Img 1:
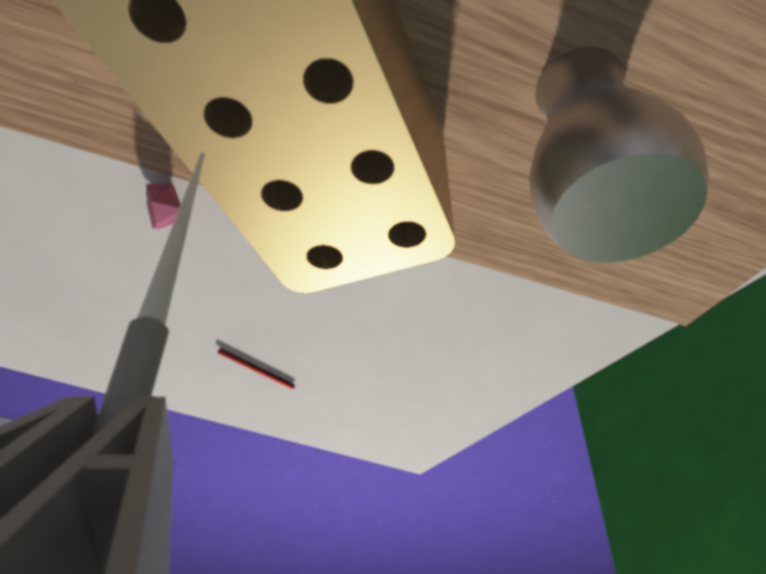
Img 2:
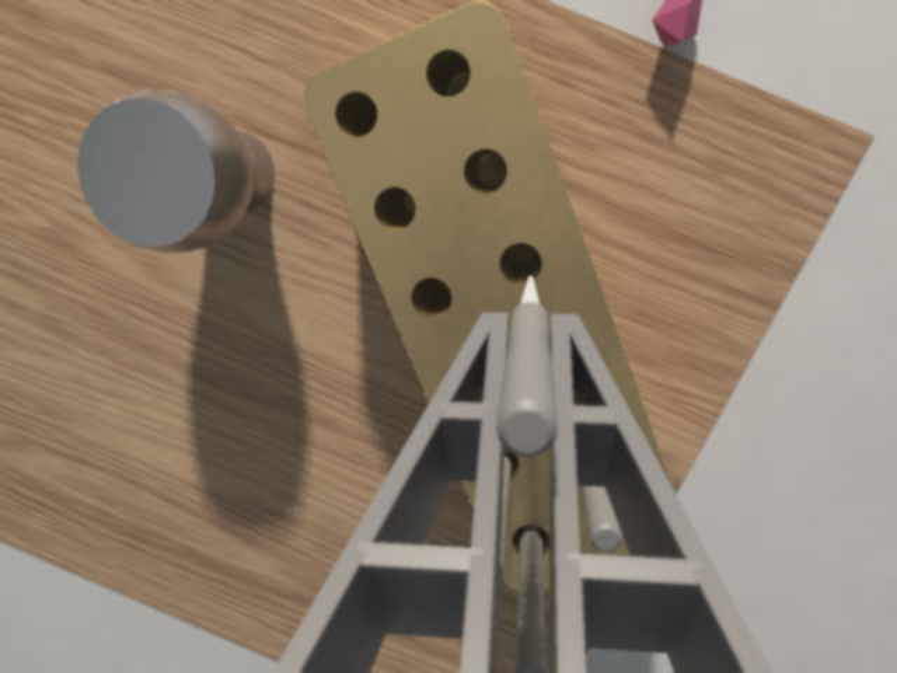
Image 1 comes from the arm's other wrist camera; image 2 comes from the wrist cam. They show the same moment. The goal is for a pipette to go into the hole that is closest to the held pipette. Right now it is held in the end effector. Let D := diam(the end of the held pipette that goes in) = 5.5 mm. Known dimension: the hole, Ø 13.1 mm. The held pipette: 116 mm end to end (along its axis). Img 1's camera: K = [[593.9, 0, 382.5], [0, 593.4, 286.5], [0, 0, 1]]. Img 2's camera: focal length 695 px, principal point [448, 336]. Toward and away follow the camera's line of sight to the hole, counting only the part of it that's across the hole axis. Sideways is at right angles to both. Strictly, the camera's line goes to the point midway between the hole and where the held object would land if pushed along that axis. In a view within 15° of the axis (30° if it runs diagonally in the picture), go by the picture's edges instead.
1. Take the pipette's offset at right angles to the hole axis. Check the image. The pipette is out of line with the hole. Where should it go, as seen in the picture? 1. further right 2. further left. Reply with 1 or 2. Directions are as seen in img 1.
1
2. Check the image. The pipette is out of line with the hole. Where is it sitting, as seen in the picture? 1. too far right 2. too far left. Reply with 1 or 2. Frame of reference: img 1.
2
